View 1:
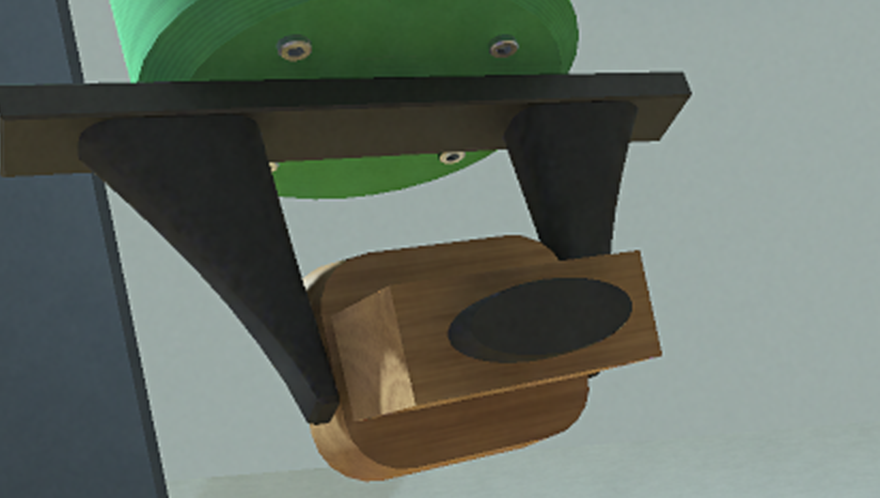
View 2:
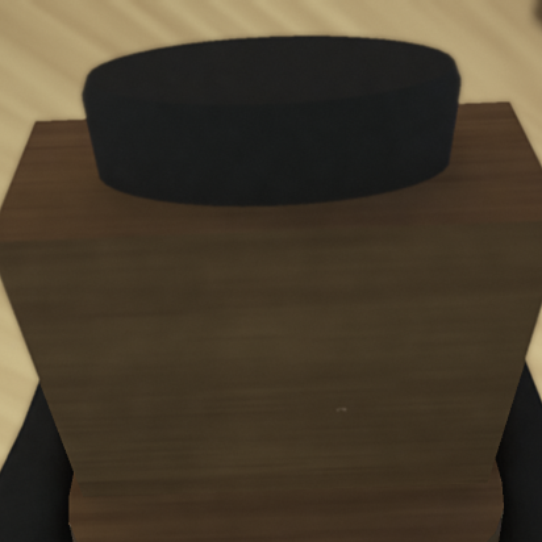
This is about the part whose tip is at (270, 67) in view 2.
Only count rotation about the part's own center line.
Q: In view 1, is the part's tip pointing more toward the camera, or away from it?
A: Toward
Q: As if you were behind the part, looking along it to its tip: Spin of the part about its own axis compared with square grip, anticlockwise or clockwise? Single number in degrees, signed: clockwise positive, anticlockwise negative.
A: 2
